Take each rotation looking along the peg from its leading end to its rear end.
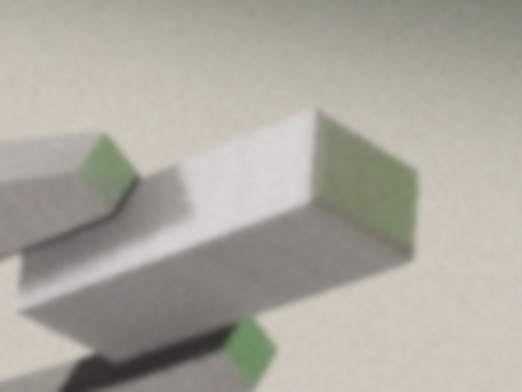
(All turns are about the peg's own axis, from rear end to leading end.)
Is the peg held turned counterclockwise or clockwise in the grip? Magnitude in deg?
26 degrees counterclockwise
